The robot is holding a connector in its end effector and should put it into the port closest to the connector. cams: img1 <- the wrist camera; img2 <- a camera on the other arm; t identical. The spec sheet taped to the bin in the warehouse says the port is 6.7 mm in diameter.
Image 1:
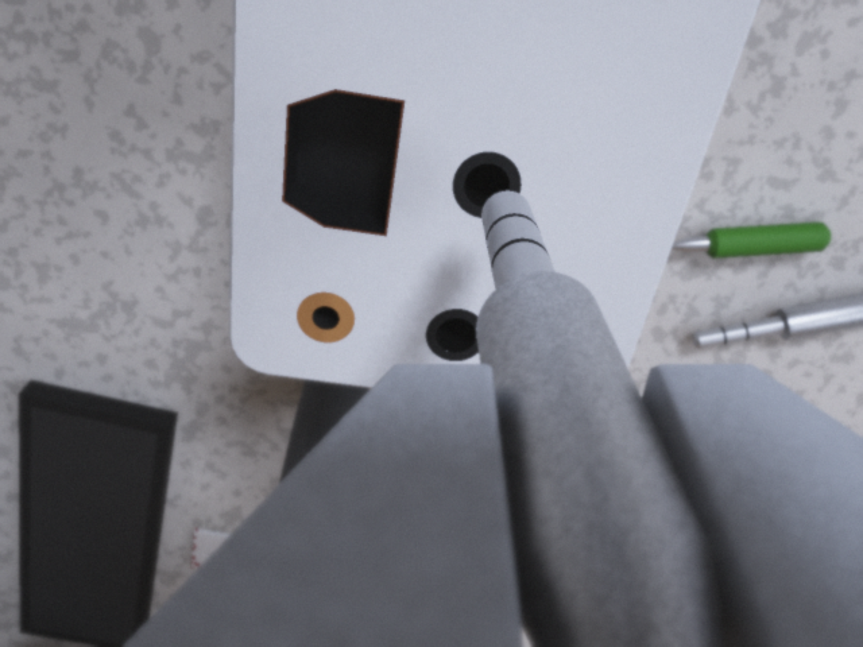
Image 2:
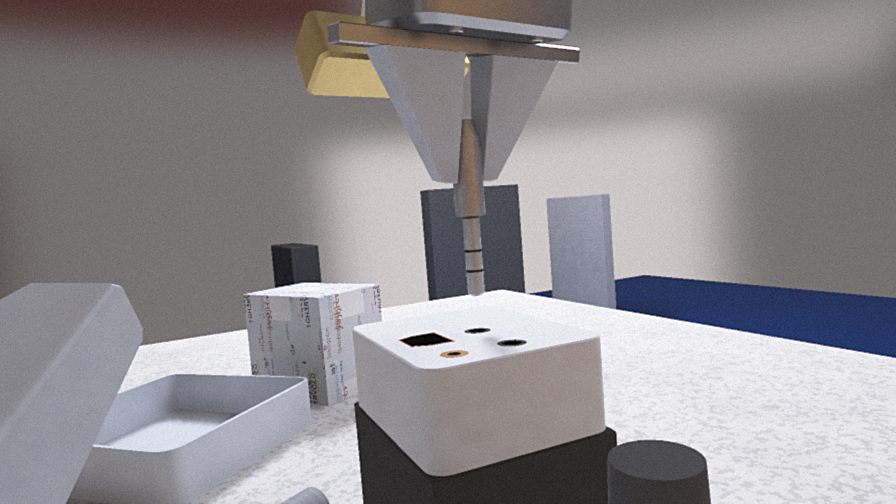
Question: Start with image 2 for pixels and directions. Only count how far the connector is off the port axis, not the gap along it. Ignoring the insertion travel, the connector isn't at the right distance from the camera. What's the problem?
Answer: It's too far from the camera.
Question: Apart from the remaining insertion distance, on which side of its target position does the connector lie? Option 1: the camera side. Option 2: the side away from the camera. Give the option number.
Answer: 2
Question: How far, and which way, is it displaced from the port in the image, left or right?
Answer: 0.7 mm right
